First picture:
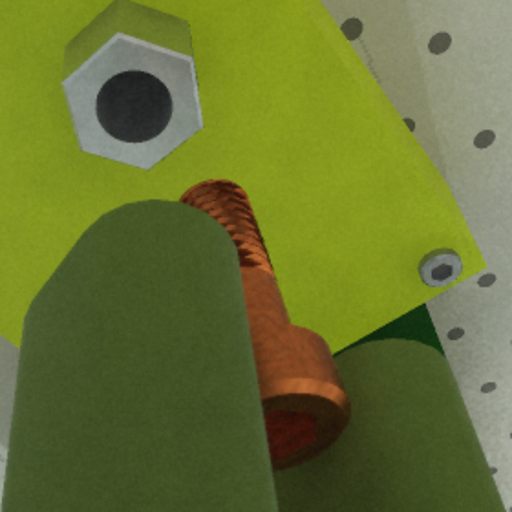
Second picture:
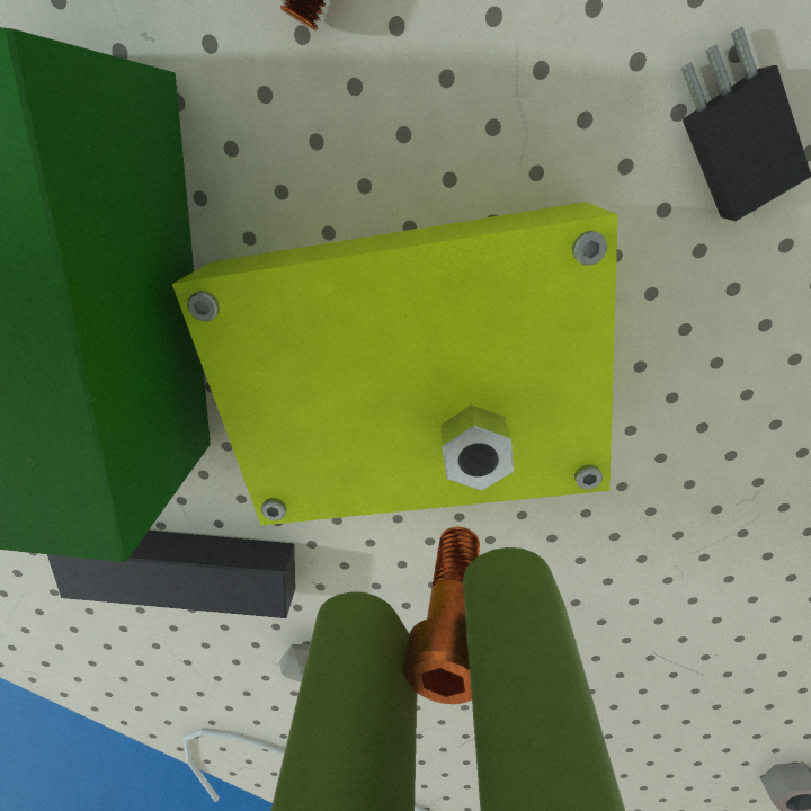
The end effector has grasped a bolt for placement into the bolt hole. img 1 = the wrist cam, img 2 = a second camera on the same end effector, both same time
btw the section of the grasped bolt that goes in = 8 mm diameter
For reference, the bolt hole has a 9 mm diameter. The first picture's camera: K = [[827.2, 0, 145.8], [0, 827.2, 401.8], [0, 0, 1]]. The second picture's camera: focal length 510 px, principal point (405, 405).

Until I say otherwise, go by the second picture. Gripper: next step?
Tilt the bolt's rear end 8 degrees right and 2 degrees to the near side, pivoting on its tip. Move the bolt 0.0057 m right and 0.0052 m to the near side. Then push it straight in.
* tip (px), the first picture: (211, 208)
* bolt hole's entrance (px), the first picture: (134, 107)
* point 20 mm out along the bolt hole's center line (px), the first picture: (136, 205)
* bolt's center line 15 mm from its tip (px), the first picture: (242, 314)
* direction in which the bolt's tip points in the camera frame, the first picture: [-0.14, -0.78, 0.61]
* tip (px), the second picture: (459, 540)
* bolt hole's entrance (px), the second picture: (478, 460)
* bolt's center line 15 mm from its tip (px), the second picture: (452, 605)
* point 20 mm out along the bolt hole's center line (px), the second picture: (487, 519)
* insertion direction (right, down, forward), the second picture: [0.04, -0.46, 0.89]
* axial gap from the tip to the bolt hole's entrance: 0.0193 m
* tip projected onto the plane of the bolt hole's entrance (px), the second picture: (455, 481)
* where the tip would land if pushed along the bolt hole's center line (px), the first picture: (198, 114)

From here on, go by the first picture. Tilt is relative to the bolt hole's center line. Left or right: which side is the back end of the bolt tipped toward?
Right

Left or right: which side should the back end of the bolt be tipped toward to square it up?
Left
